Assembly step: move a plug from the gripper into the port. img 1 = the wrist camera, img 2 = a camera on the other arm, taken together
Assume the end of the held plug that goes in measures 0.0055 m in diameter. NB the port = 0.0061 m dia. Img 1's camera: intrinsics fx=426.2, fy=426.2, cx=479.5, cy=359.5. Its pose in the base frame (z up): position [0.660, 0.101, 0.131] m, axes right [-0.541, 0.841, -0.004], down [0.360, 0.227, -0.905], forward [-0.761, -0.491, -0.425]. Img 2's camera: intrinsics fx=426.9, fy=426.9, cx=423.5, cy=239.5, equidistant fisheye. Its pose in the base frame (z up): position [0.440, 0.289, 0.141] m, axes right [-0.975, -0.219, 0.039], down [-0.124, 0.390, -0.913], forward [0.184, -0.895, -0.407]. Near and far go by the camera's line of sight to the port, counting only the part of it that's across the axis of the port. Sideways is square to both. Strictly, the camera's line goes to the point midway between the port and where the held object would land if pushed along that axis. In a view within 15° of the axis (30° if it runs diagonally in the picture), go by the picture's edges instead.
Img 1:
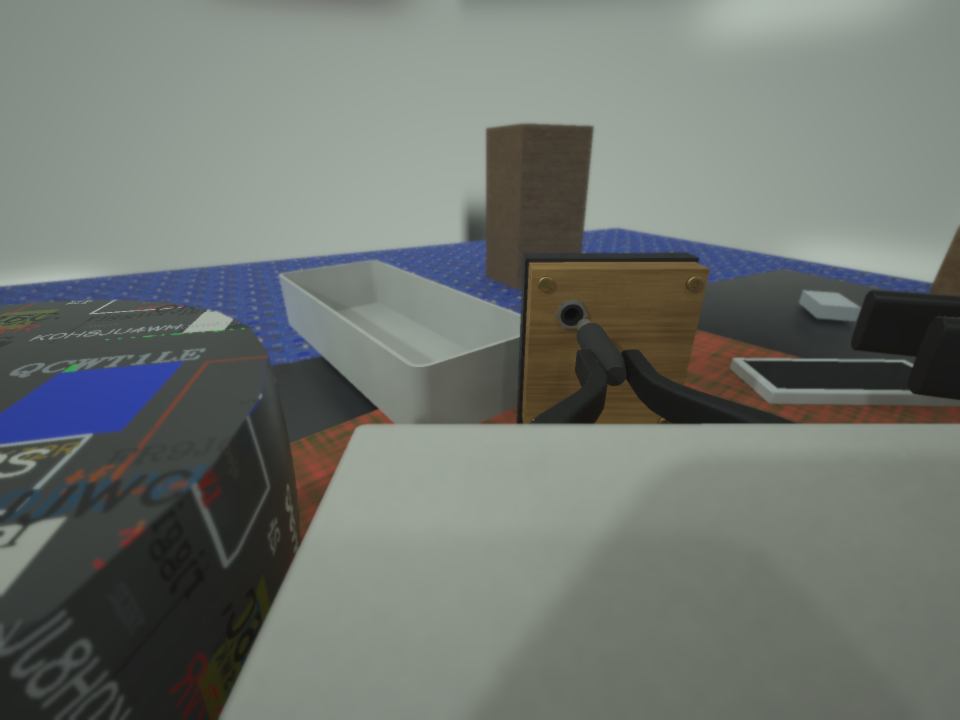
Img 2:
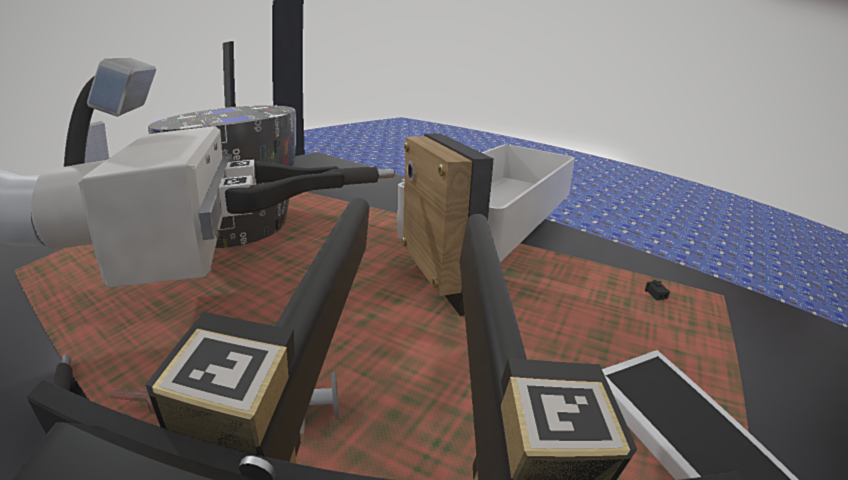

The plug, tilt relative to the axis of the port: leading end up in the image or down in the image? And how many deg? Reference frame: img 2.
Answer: 0.0°
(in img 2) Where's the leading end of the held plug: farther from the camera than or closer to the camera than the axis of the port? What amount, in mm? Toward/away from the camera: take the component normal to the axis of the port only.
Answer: closer, 2.3 mm
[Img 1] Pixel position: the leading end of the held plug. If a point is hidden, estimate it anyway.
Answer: (583, 324)
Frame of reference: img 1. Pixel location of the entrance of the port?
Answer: (572, 315)
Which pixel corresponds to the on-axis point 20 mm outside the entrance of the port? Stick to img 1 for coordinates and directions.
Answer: (582, 333)
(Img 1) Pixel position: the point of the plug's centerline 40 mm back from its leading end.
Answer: (612, 371)
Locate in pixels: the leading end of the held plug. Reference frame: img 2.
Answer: (394, 173)
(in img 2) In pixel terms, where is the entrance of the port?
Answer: (410, 170)
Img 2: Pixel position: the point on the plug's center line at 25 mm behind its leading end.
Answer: (353, 176)
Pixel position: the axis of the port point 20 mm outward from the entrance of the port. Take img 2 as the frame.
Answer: (378, 172)
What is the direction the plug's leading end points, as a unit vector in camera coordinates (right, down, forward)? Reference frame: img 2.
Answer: [0.94, -0.11, 0.33]
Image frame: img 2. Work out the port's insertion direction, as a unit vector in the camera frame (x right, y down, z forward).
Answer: [0.94, -0.10, 0.33]
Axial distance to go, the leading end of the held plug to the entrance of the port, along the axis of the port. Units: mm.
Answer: 10.9 mm
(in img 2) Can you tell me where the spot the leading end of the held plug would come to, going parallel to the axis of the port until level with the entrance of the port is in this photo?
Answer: (411, 172)
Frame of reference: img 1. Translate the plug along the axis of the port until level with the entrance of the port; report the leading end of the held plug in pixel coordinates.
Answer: (577, 315)
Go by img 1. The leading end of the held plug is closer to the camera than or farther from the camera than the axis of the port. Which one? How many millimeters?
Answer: farther, 1.4 mm
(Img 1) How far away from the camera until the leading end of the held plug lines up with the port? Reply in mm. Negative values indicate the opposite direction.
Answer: -1.4
